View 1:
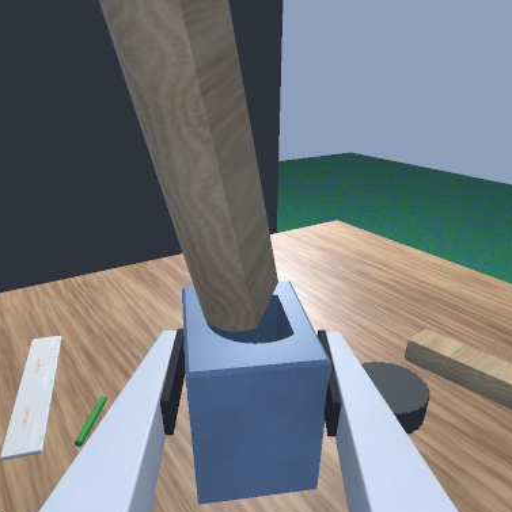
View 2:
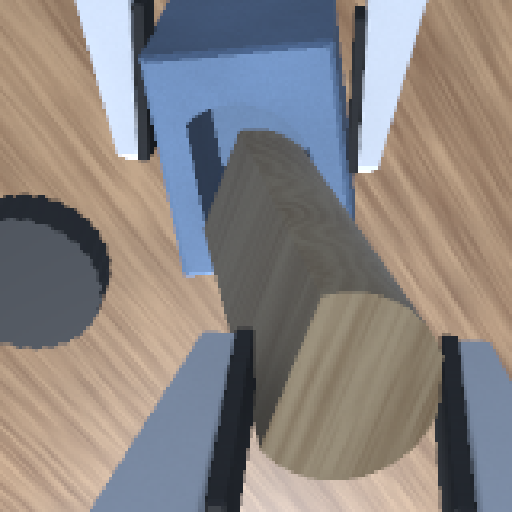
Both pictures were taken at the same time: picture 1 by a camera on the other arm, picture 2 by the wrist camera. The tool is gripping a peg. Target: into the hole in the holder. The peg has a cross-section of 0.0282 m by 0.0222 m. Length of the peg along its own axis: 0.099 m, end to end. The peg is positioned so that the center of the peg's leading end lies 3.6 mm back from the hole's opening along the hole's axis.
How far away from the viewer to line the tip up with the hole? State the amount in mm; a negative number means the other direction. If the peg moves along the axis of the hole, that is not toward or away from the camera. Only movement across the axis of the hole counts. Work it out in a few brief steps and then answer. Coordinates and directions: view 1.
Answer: View 1: tip at [244, 302], hole at [255, 315]
View 2: tip at [255, 193], hole at [241, 174]
Let g be the gap along the axis, d the offset away from view 1's camera, and s the offset to the right in view 1
s ≈ -3.4 mm
In view 1 it looks 4.4 mm out along the axis: 0.86 g + 0.51 d + 0.01 s = 4.4
In view 2 it looks 3.3 mm out along the axis: 0.4 g + 0.9 d + 0.16 s = 3.3
Solving: g = 3.6 mm, d = 2.7 mm
So: -2.7

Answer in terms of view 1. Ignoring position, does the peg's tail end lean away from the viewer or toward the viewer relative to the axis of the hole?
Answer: toward

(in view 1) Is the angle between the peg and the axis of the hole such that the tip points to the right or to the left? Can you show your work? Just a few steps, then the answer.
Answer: Tip at [244, 302]
50 mm back along its center line: [207, 149]
If it were straight, that would be at [243, 138]
The difference has a component of 34.9 px to the left
At about 3.86 px/mm, that's 34.9 / 3.86 = 9.0 mm
Its tail end leans asin(9.0 / 50) = 10° that way, so its tip points to the right
So: right

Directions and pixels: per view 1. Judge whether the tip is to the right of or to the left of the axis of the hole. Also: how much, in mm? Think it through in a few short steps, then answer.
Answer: Tip at [244, 302], hole at [255, 315]
Gap along the axis ≈ 3.6 mm
Pushed straight in, it lands at [245, 311]
Its miss has a component of 10.4 px to the left
Scale that way ≈ 3.06 px/mm
Offset = 10.4 / 3.06 = 3.4 mm
So: left, 3.4 mm

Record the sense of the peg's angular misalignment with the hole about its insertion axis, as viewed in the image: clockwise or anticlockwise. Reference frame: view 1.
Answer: clockwise
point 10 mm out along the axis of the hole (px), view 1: [255, 288]
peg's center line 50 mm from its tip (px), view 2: [290, 268]
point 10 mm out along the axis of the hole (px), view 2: [237, 193]
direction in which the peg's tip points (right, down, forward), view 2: [-0.25, -0.38, 0.89]
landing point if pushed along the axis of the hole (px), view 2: [256, 186]
